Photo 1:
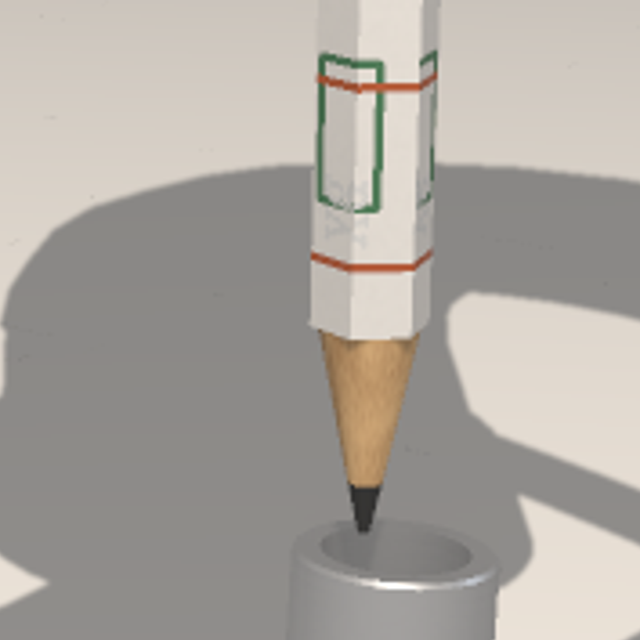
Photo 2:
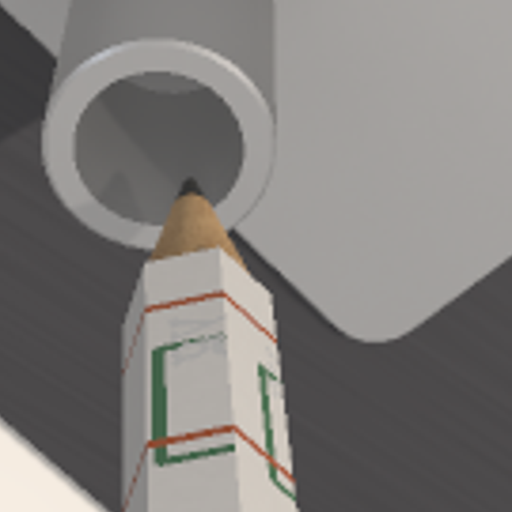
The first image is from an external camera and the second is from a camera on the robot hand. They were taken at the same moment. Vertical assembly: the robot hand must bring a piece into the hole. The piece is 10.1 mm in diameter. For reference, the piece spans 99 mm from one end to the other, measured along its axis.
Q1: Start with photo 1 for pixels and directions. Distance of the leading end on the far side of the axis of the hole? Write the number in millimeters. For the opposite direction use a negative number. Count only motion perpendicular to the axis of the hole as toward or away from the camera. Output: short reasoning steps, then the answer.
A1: Photo 1: leading end at (363, 531), hole at (396, 550)
Photo 2: leading end at (189, 183), hole at (158, 150)
Let g be the gap along the axis, d the offset away from photo 1's camera, and s the offset to the right in photo 1
s ≈ -2.9 mm
In photo 1 it looks 1.3 mm out along the axis: 0.95 g + 0.32 d = 1.3
In photo 2 it looks 2.6 mm across the axis (right is positive): -0.82 d - 0.58 s = 2.6
Solving: g = 1.7 mm, d = -1.1 mm
Final answer: -1.1
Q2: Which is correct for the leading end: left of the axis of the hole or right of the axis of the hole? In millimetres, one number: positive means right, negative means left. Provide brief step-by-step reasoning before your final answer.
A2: Leading end at (363, 531), hole at (396, 550)
Gap along the axis ≈ 1.8 mm
Pushed straight in, it lands at (362, 551)
Its miss has a component of 33.7 px left
Scale that way ≈ 11.82 px/mm
Offset = 33.7 / 11.82 = 2.9 mm
Final answer: -2.9
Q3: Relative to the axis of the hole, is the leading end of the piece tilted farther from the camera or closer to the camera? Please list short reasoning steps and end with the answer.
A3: If it were straight, the piece would be seen about 72° from end-on
It's seen about 69° from end-on
Its tail end leans 72 - 69 = 3° closer to the camera, so its leading end points farther from the camera
Final answer: Farther
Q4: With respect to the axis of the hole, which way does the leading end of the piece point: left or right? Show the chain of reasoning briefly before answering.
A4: Leading end at (363, 531)
30 mm back along its center line: (373, 192)
If it were straight, that would be at (386, 189)
The difference has a component of 13.0 px left
At about 12.19 px/mm, that's 13.0 / 12.19 = 1.1 mm
Its tail end leans asin(1.1 / 30) = 2° that way, so its leading end points right
Final answer: Right
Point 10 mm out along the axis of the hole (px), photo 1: (403, 439)
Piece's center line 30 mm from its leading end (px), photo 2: (202, 403)
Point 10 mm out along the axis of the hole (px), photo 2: (152, 210)
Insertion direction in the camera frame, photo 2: [0.04, -0.51, 0.86]
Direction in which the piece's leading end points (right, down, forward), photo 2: [-0.01, -0.51, 0.86]
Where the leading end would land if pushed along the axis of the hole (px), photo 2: (190, 173)
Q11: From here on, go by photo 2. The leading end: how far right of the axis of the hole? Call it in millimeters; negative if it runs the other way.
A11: +2.5
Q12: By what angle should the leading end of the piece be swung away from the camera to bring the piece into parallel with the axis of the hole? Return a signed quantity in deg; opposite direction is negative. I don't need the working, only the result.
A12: 0
